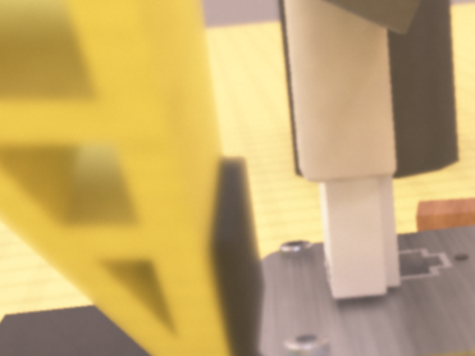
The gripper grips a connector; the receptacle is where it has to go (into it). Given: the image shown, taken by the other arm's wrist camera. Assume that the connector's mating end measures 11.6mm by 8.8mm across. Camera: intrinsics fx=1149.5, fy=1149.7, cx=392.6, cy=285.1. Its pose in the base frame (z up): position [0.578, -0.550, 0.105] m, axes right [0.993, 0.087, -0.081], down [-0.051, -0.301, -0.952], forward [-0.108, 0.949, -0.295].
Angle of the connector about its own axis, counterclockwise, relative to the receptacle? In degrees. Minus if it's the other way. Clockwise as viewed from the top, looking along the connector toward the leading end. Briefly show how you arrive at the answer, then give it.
Across its leading end, its midline runs from (322, 289) to (389, 282)
Matched to the receptacle, that would run from (322, 289) to (389, 283)
So it's rolled about 2° counterclockwise
Final answer: 2
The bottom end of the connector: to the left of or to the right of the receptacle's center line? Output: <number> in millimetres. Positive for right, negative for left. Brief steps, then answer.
Leading end at (355, 286), receptacle at (401, 264)
Gap along the axis ≈ 0.5 mm
Pushed straight in, it lands at (356, 289)
Its miss has a component of 47.6 px left
Scale that way ≈ 7.43 px/mm
Offset = 47.6 / 7.43 = 6.4 mm
Final answer: -6.4
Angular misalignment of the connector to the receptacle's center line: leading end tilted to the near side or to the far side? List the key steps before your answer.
If it were straight, the connector would be seen about 73° from end-on
It's seen about 76° from end-on
Its top leans 76 - 73 = 3° to the far side, so its leading end points to the near side
Final answer: Near side
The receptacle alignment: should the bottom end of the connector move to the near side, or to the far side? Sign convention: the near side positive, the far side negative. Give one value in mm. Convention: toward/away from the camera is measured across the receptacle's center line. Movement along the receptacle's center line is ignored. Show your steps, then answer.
Leading end at (355, 286), receptacle at (401, 264)
Gap along the axis ≈ 0.5 mm
Pushed straight in, it lands at (356, 289)
Its miss has a component of 20.7 px to the near side
Scale that way ≈ 2.13 px/mm
Offset = 20.7 / 2.13 = 9.7 mm
Final answer: -9.7
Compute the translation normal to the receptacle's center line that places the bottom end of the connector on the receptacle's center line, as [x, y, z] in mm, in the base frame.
[5.2, 10.4, 0.0]
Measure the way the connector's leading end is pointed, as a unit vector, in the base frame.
[-0.01, -0.05, -1.00]
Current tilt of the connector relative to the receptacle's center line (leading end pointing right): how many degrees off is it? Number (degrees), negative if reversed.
-1
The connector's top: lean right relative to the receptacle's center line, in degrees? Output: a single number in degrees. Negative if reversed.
1
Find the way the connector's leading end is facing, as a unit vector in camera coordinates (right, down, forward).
[0.07, 0.97, 0.24]
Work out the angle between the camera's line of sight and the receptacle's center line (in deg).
74°
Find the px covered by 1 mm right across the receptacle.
7.2
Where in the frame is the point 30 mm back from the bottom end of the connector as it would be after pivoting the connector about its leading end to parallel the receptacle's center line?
(333, 53)
